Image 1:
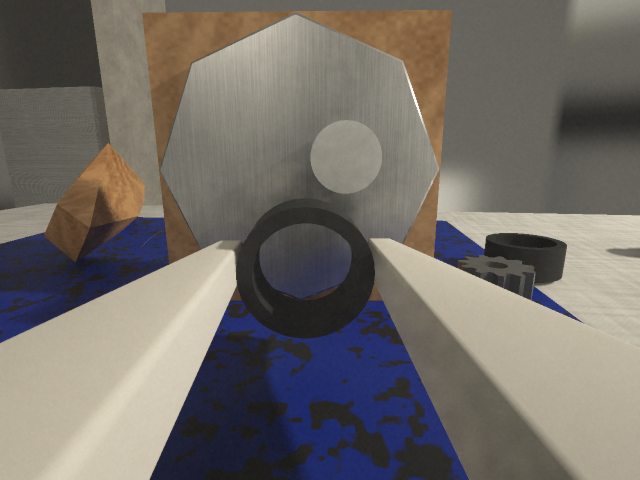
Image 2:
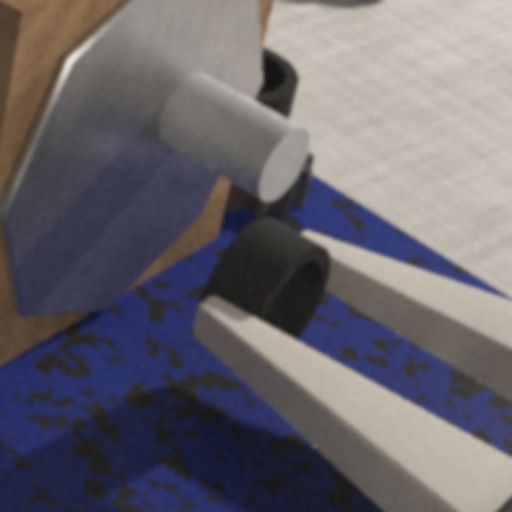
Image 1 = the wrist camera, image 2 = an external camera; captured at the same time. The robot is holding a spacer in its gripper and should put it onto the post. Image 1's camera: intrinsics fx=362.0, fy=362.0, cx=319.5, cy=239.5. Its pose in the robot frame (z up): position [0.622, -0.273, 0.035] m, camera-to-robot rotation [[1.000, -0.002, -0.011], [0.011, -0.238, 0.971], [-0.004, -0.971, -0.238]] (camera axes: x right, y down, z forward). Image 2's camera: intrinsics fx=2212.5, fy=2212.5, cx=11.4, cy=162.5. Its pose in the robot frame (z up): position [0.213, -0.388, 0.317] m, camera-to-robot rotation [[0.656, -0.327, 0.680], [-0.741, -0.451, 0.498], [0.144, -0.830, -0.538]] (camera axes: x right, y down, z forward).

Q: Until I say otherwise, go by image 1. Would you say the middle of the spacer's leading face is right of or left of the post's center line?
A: Left

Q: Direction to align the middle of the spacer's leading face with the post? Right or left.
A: Right

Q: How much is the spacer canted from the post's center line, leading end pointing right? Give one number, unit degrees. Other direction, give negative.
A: -3

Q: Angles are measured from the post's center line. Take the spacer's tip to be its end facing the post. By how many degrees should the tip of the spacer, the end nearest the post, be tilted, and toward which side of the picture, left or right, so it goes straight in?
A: 3° to the right

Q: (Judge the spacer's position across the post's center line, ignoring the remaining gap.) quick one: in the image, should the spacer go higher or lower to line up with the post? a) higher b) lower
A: a

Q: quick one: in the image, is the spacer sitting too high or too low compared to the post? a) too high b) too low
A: b
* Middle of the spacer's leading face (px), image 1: [305, 257]
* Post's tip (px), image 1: [346, 157]
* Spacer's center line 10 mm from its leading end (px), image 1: [305, 268]
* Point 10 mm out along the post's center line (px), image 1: [348, 158]
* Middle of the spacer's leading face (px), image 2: [236, 280]
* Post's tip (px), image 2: [284, 165]
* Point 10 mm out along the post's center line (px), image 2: [317, 183]
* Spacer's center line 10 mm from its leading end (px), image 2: [269, 299]
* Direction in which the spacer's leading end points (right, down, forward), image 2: [-0.77, -0.44, 0.45]
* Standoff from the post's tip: 1.1 mm
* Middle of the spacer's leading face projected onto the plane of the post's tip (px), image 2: [232, 278]
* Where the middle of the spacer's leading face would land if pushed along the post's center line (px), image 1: [305, 256]

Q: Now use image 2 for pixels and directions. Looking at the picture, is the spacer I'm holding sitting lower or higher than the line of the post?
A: lower
